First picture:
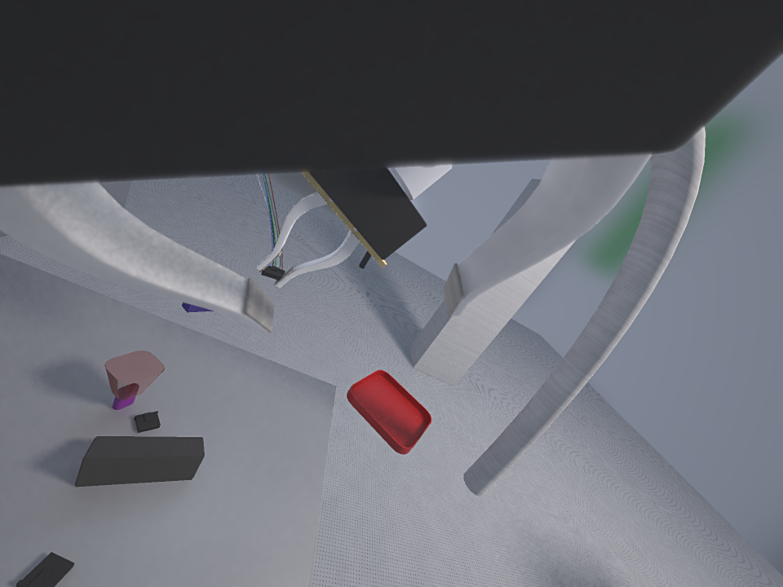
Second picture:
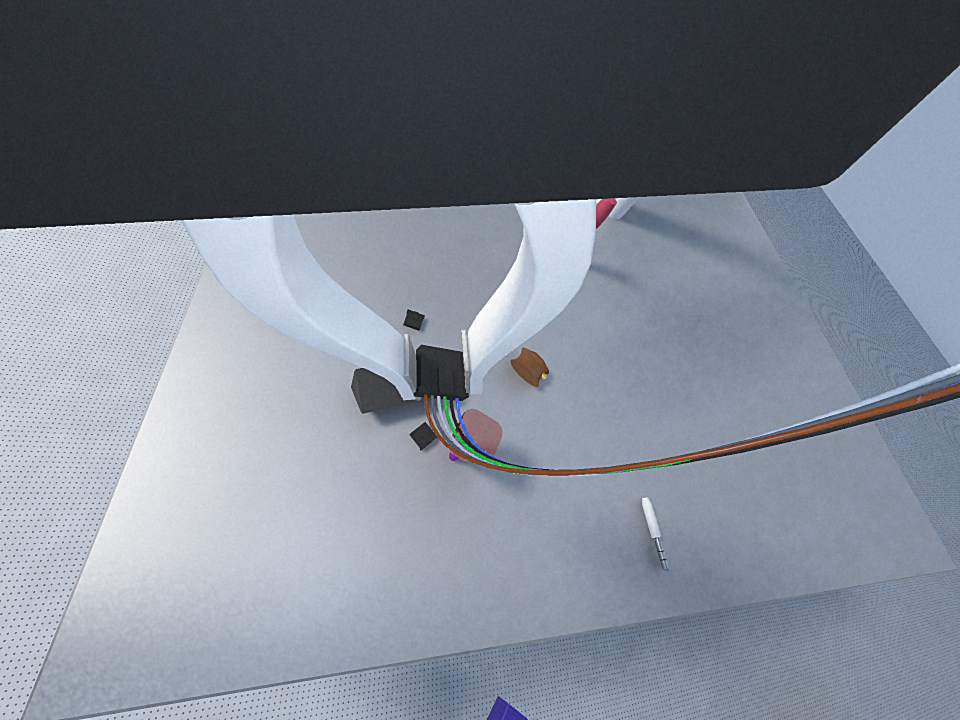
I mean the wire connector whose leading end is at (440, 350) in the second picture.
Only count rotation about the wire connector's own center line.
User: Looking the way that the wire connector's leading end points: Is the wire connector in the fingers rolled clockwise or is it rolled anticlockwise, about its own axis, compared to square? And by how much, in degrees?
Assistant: 29° clockwise
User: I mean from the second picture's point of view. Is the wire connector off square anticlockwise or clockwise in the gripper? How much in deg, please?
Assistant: 29° clockwise
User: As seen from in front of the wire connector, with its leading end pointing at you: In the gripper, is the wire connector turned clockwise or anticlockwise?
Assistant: Anticlockwise
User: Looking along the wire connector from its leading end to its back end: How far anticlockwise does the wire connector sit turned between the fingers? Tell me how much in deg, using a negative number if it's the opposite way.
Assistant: 29
